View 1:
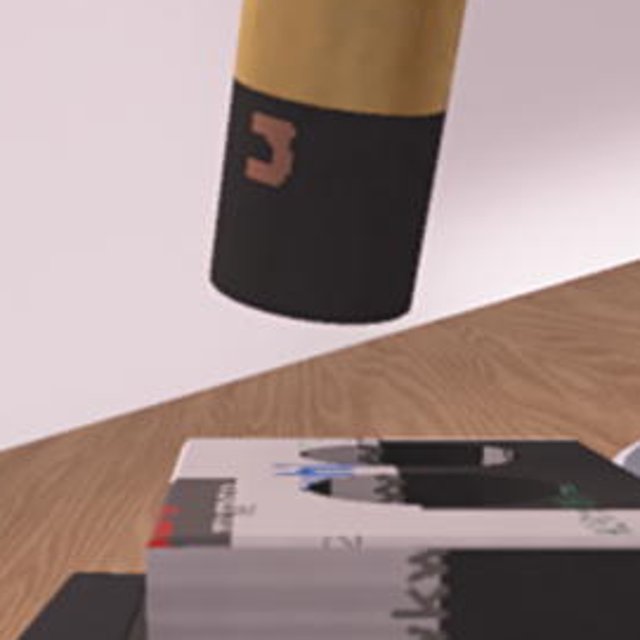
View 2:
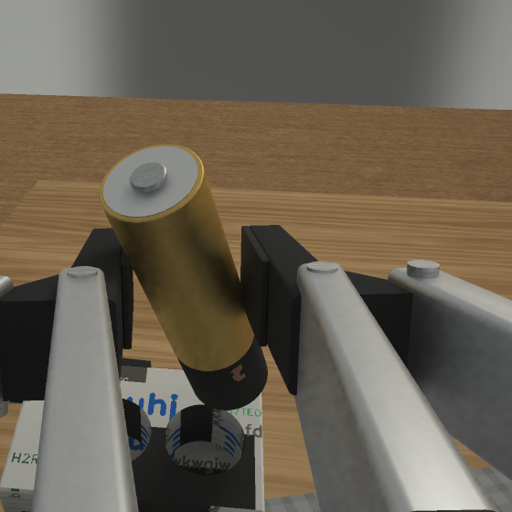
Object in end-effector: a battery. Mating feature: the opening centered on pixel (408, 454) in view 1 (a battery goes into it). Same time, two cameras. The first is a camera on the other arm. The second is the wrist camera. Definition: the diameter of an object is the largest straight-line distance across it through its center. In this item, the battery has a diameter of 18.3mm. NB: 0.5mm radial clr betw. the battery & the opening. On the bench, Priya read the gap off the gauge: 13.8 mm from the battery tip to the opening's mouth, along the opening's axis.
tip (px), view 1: [310, 294]
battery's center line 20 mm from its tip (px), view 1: [344, 63]
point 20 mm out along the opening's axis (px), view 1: [412, 221]
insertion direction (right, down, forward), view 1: [0.00, 0.98, 0.22]
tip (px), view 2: [229, 375]
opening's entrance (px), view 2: [204, 438]
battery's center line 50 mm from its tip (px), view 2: [173, 238]
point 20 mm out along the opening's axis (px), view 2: [208, 387]
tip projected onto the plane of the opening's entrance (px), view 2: [225, 409]
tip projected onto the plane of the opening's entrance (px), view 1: [309, 448]
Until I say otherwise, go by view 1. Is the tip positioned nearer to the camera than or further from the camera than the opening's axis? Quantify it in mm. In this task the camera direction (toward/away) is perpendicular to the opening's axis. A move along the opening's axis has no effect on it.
further, 4.3 mm
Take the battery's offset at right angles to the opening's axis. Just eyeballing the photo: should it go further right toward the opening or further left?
It should go further right.
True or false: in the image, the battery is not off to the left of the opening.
False
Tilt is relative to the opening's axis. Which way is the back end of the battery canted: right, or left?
It's canted right.
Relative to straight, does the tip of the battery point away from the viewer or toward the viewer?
away
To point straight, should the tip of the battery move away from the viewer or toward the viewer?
toward
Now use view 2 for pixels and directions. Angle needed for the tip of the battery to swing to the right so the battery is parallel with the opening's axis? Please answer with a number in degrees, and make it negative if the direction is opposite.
-15
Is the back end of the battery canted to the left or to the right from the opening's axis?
left
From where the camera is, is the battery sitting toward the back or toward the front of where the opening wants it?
back
